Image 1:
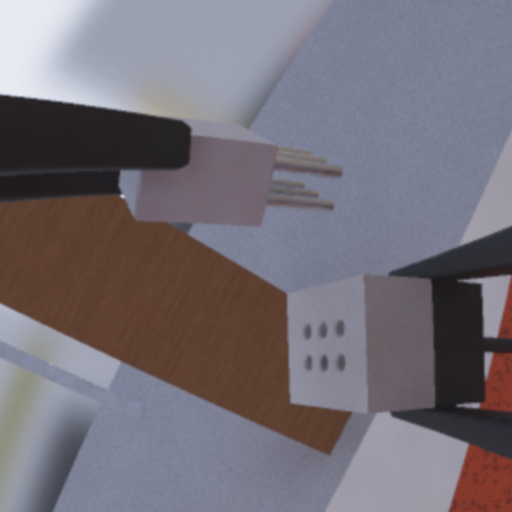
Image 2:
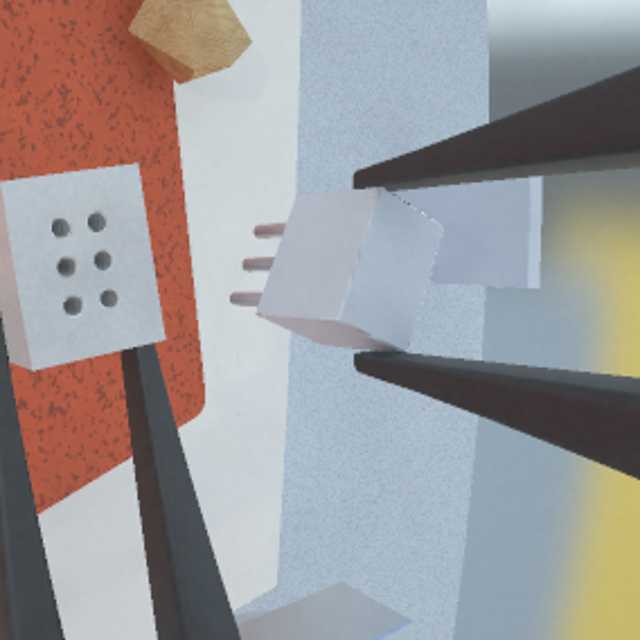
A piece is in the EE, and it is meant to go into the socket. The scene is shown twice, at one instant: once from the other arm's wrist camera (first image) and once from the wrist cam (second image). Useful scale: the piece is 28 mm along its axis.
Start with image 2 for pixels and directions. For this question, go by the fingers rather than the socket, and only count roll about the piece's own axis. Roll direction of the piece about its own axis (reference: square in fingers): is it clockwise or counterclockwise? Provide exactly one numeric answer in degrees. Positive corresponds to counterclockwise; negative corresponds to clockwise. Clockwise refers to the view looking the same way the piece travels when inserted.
-23
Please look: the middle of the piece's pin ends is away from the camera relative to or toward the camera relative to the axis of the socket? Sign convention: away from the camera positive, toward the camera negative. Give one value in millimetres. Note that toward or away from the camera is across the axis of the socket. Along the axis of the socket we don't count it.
25
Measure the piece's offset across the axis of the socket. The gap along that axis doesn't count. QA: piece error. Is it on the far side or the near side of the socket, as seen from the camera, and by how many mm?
Far side, 25 mm
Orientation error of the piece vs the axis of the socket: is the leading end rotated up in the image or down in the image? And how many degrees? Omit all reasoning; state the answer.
0 deg
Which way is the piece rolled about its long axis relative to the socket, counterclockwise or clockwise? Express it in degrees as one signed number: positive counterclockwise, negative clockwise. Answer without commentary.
-32
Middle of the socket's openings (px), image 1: (322, 346)
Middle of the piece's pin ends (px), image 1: (319, 180)
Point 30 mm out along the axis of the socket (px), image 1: (127, 351)
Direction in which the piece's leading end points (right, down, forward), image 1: [0.89, -0.05, 0.45]
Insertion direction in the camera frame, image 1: [0.89, -0.05, 0.45]
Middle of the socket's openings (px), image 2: (85, 263)
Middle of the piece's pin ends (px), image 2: (261, 271)
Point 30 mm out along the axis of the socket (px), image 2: (192, 258)
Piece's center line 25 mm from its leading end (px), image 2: (378, 271)
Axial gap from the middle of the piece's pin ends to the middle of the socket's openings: 3 mm
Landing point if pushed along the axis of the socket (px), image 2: (252, 272)
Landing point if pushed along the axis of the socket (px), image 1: (334, 182)
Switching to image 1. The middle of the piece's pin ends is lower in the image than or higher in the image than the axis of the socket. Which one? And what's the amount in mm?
Higher, 25 mm
